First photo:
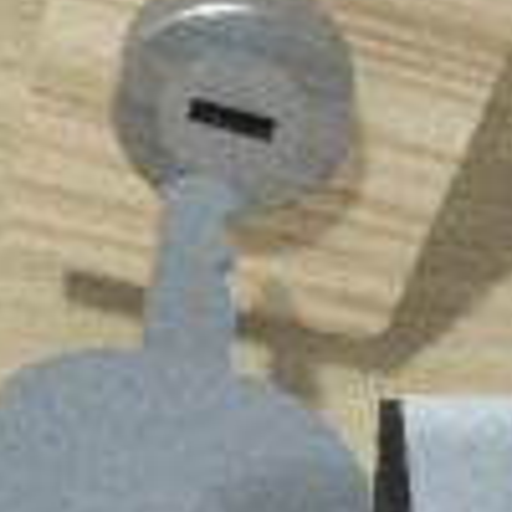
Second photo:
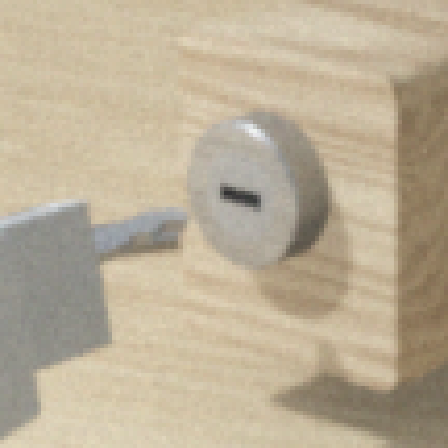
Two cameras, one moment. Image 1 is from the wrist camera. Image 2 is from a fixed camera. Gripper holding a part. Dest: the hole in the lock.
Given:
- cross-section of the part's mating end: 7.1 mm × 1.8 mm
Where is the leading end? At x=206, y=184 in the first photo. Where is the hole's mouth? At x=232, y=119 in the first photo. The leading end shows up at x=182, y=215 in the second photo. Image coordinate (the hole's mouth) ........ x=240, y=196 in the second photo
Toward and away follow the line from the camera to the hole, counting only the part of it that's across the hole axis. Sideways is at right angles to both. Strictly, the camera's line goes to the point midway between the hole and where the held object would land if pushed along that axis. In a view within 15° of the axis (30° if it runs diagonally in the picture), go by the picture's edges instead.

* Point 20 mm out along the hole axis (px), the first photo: x=220, y=253
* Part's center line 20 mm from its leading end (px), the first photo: x=190, y=340
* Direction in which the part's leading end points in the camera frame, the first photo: [0.01, -0.69, 0.72]
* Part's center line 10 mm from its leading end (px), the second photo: x=134, y=234
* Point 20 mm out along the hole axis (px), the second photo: x=146, y=233
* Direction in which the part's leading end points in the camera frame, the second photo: [0.63, -0.11, 0.77]
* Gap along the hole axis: 10.7 mm
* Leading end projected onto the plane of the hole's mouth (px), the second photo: x=231, y=195
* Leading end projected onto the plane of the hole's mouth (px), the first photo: x=213, y=116
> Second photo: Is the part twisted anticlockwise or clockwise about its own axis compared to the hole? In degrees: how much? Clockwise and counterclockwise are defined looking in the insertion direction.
0°
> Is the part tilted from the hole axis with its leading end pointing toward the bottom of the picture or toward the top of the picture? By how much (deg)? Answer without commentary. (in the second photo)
1° up
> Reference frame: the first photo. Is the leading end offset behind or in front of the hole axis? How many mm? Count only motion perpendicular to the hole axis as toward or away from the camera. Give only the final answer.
0.1 mm in front
